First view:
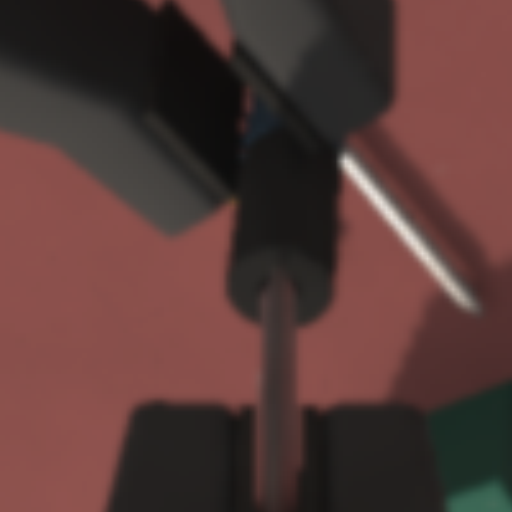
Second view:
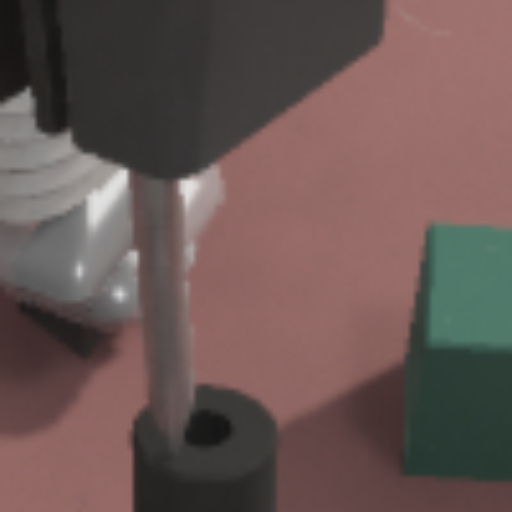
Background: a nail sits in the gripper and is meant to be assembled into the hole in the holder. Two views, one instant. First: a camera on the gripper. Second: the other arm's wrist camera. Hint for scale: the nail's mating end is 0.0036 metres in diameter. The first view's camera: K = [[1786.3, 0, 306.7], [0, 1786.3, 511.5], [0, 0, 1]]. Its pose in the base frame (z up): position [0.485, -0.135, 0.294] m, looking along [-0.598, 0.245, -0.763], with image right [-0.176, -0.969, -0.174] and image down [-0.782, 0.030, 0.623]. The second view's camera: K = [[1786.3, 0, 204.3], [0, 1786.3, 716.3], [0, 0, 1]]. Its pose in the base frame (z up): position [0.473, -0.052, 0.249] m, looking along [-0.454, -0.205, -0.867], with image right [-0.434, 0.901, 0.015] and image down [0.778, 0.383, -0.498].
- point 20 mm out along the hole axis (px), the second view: x=204, y=203
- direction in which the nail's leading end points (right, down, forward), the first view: [0.00, -0.74, 0.68]
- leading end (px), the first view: x=279, y=263
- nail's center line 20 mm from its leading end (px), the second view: x=158, y=221

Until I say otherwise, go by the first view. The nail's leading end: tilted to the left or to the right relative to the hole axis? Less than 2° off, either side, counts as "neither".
left

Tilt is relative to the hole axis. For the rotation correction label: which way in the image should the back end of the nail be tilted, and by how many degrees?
Left, 3°
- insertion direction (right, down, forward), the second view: [0.00, 0.65, 0.76]
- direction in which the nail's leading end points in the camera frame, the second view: [0.04, 0.68, 0.74]
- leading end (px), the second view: x=175, y=452
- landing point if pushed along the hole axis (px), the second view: x=175, y=454
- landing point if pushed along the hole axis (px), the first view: x=279, y=262

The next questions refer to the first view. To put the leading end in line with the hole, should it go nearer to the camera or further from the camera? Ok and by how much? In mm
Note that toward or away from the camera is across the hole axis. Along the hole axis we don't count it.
further, 4 mm

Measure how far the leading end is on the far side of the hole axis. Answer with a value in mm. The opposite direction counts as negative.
-4
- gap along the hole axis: 0 mm
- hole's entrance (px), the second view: x=204, y=428
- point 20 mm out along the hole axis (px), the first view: x=266, y=428
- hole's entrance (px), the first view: x=279, y=291
